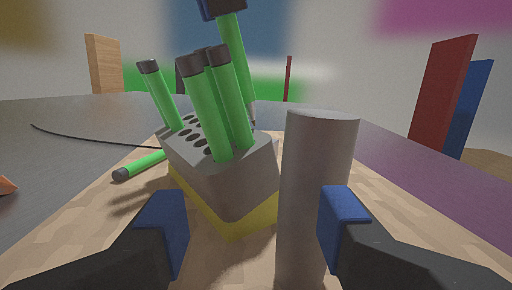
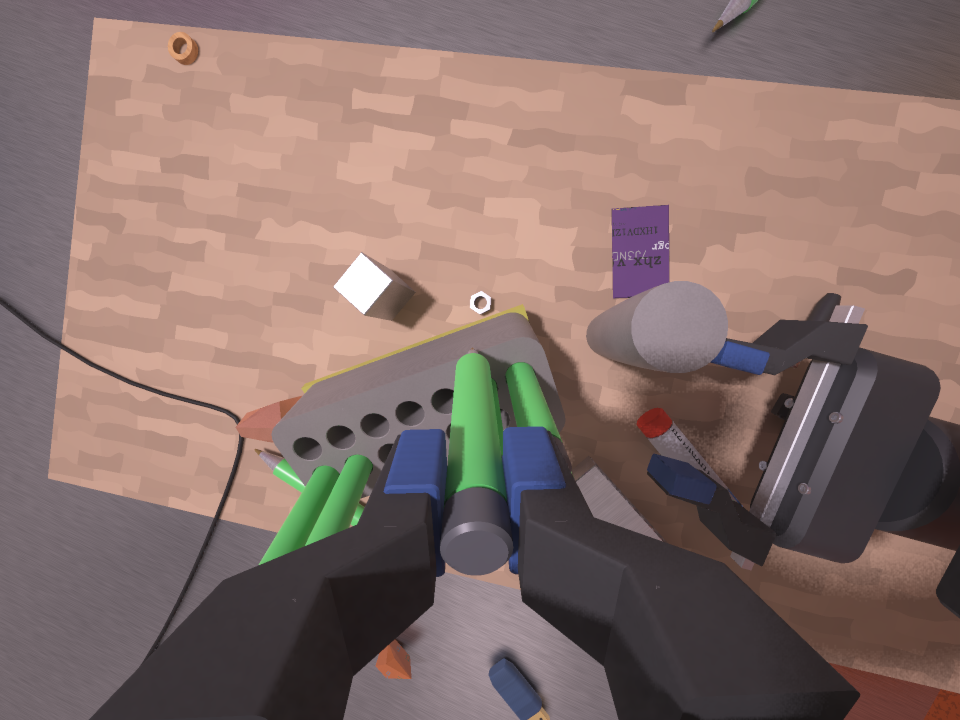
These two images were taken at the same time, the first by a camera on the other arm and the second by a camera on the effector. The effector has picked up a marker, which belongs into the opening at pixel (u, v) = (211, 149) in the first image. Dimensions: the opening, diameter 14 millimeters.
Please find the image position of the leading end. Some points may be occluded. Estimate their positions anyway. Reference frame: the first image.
x=254, y=125
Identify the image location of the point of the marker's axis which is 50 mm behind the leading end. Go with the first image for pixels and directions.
x=238, y=63
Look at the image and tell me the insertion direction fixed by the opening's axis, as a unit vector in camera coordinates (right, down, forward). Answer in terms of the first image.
[0.23, 0.85, 0.48]
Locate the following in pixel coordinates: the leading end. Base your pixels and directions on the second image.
x=472, y=349
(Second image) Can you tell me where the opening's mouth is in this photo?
x=495, y=420
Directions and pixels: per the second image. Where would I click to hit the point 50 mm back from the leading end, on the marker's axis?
x=473, y=404
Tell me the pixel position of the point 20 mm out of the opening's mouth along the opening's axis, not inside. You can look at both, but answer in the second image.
x=498, y=445
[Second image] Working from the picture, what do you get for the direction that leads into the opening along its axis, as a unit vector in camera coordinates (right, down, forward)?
[-0.03, -0.38, 0.92]
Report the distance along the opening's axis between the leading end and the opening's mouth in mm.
1 mm
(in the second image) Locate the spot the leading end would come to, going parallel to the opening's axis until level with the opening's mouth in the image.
x=472, y=348
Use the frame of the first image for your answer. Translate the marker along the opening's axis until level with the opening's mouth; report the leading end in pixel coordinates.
x=254, y=126
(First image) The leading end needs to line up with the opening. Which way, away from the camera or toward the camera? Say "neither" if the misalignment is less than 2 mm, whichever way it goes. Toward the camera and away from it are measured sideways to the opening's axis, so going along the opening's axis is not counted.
toward
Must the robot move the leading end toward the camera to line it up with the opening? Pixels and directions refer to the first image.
yes
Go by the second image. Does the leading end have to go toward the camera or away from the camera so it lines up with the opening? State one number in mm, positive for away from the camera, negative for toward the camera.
39
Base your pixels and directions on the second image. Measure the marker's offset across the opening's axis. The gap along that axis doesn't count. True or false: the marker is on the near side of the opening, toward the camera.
True
